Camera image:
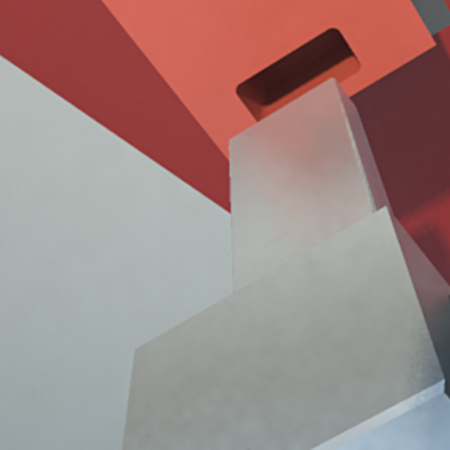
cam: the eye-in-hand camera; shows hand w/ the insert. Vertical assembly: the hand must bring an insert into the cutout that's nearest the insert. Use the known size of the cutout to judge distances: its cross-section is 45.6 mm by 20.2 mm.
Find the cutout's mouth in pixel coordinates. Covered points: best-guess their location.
(298, 78)
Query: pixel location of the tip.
(293, 125)
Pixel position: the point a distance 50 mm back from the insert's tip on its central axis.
(312, 230)
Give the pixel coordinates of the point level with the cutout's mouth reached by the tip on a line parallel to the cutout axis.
(293, 92)
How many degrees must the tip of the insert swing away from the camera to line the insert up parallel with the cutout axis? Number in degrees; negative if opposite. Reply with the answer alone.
10
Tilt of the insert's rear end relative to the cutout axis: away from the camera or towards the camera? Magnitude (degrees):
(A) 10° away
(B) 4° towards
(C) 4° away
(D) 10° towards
A
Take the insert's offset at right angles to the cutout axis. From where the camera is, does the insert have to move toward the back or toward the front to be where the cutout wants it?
front
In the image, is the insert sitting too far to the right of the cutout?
No
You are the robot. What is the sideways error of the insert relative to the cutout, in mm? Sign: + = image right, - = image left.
-1.7 mm
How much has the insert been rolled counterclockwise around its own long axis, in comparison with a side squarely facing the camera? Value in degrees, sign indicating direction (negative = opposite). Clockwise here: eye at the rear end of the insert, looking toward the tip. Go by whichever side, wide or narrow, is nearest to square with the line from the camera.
25
